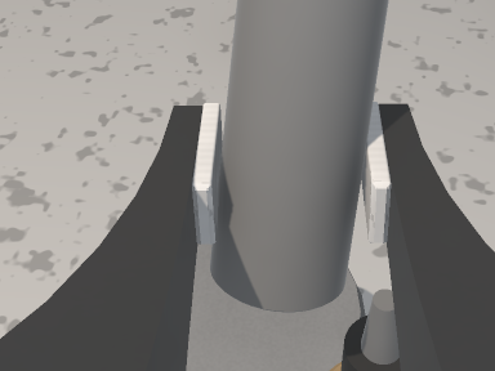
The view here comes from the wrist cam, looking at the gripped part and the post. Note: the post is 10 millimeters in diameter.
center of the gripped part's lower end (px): (277,272)
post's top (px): (385,299)
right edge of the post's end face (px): (399,300)
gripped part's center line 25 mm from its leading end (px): (304,59)
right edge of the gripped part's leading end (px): (345,282)
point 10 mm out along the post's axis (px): (391,240)
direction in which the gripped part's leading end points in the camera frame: [-0.11, 0.96, 0.27]
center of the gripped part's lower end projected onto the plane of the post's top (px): (278,298)
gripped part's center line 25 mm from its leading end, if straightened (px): (273,99)
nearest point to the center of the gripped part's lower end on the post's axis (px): (388,273)
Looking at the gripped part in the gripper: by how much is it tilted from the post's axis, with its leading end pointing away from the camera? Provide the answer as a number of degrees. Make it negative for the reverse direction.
-20
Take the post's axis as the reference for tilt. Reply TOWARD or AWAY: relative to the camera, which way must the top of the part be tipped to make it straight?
TOWARD
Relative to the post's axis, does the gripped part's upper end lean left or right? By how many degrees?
right, 6°
